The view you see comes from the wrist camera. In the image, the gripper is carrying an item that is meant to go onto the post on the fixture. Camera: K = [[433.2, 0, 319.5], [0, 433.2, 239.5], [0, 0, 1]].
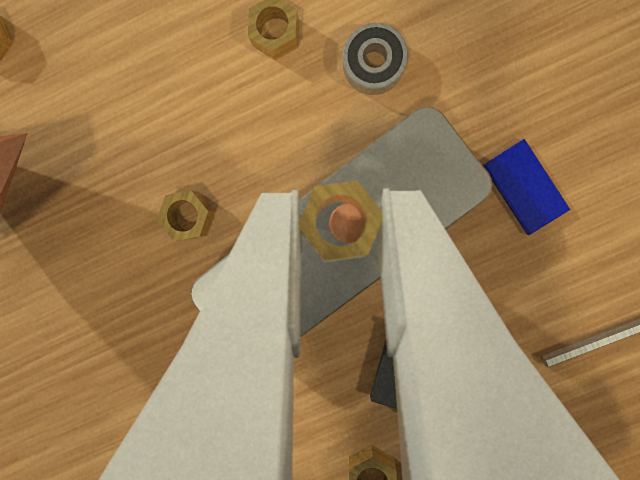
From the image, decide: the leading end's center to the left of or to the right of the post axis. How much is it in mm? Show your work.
Leading end at (339, 225), post at (349, 223)
Gap along the axis ≈ 5.0 mm
Pushed straight on, it lands at (340, 224)
Its miss has a component of 9.2 px left
Scale that way ≈ 4.15 px/mm
Offset = 9.2 / 4.15 = 2.2 mm
So: Left, 2.2 mm
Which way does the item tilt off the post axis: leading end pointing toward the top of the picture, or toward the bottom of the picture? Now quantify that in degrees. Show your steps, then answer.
Leading end at (339, 225)
10 mm back along its center line: (341, 219)
If it were straight, that would be at (338, 225)
The difference has a component of 5.9 px toward the top of the picture
At about 4.83 px/mm, that's 5.9 / 4.83 = 1.2 mm
Its back end leans asin(1.2 / 10) = 7° that way, so its leading end points toward the bottom of the picture
So: Down, 7°
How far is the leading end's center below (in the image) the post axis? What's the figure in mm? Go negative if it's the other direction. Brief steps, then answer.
Leading end at (339, 225), post at (349, 223)
Gap along the axis ≈ 5.0 mm
Pushed straight on, it lands at (340, 224)
Its miss has a component of 1.8 px toward the bottom of the picture
Scale that way ≈ 4.14 px/mm
Offset = 1.8 / 4.14 = 0.4 mm
So: +0.4
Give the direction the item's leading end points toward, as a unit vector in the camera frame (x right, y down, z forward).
[0.01, 0.08, 1.00]
